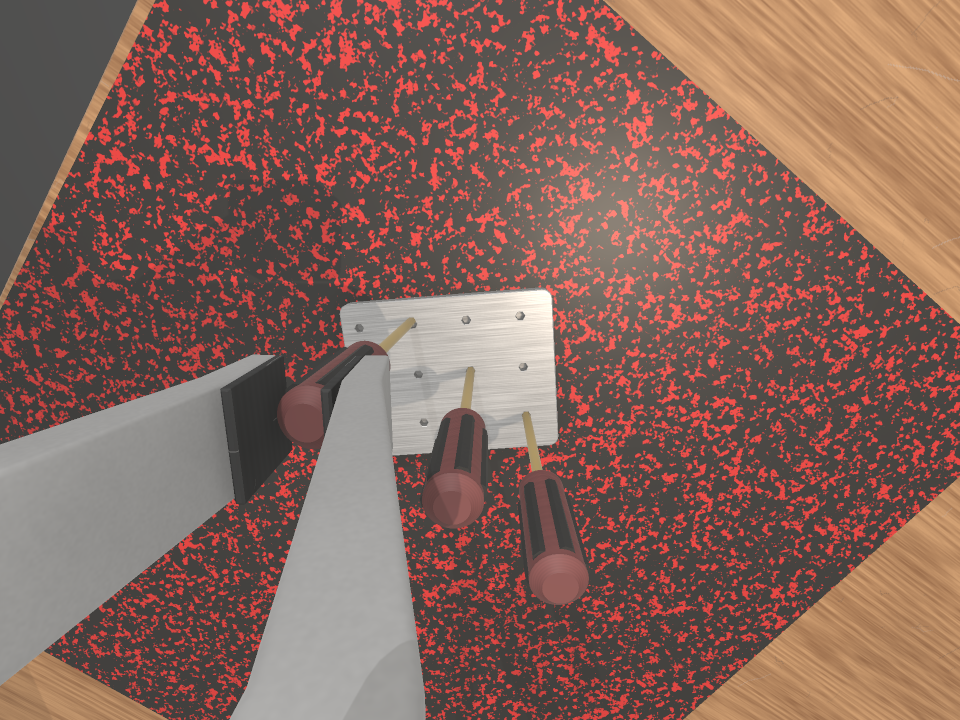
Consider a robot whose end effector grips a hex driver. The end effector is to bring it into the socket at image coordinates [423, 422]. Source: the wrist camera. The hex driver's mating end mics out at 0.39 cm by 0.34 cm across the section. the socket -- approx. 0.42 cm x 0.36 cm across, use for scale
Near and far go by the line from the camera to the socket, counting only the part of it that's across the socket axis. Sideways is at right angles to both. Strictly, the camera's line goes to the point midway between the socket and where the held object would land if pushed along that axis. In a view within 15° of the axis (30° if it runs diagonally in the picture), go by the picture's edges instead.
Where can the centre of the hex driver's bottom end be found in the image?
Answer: [411, 320]

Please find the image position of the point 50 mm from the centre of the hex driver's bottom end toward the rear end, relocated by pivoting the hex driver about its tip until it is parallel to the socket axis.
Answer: [389, 346]

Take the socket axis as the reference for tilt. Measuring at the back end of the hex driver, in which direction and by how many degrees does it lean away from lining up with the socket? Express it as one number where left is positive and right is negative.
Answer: +2°

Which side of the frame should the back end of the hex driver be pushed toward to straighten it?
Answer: Right

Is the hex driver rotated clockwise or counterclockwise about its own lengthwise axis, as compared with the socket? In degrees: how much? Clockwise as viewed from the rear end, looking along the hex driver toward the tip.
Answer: Hard to tell from this view: somewhere between 20° clockwise and 11° counterclockwise. I'd look again from closer, or from another side.

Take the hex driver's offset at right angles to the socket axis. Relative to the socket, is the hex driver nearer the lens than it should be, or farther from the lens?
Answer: Nearer

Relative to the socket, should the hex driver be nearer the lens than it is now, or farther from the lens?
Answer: Farther

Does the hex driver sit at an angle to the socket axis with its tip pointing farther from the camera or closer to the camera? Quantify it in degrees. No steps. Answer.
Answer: closer, 1°

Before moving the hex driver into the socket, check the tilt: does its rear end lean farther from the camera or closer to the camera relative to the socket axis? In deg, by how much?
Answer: farther, 1°

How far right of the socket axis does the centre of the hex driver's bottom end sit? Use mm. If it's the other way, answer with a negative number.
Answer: -25.8

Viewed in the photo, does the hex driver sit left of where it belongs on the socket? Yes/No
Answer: Yes

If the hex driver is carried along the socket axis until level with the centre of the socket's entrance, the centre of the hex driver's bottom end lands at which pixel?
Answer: [411, 320]

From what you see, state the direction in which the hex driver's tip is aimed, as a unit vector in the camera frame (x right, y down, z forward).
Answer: [0.06, -0.26, 0.96]

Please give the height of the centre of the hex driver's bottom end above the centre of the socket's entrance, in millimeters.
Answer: 0.2 mm
